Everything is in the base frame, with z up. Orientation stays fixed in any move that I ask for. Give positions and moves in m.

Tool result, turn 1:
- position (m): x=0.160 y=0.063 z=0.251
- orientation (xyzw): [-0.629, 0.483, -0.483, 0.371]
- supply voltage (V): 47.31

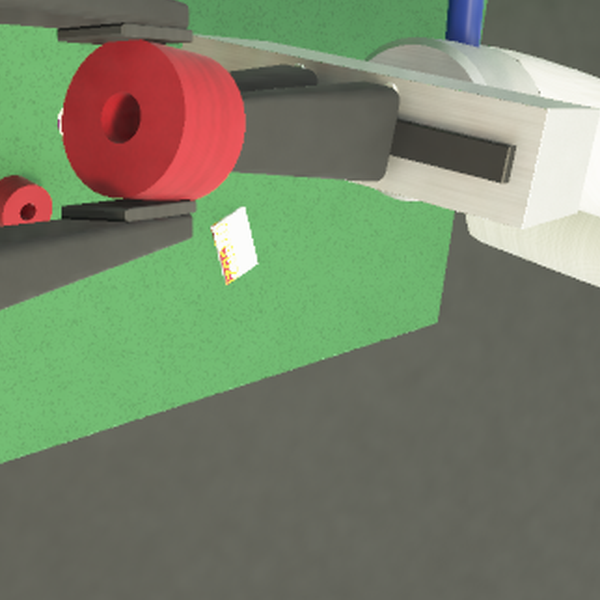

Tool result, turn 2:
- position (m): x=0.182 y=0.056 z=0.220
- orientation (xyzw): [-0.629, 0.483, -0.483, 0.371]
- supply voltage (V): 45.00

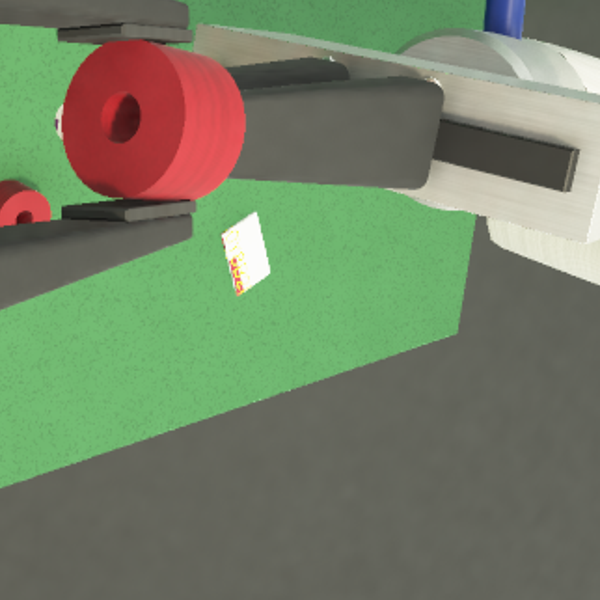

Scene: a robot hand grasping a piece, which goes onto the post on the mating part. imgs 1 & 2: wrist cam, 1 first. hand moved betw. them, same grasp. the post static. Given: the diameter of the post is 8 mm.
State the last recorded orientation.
[-0.629, 0.483, -0.483, 0.371]

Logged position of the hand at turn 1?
x=0.160 y=0.063 z=0.251

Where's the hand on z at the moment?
0.220 m
